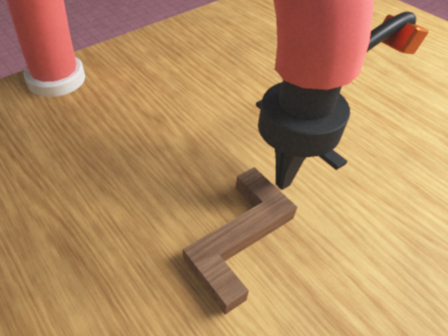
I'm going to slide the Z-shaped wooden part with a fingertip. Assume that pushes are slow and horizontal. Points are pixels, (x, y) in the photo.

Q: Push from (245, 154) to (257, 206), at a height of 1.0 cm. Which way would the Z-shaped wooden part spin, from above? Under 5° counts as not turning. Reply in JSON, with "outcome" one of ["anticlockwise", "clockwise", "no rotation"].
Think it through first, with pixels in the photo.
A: In the photo, it goes mostly down.
The center of mass is at (241, 232).
The push's line passes right of the center of mass.
Pushing down, right of the center of mass, turns it clockwise.
Answer: {"outcome": "clockwise"}
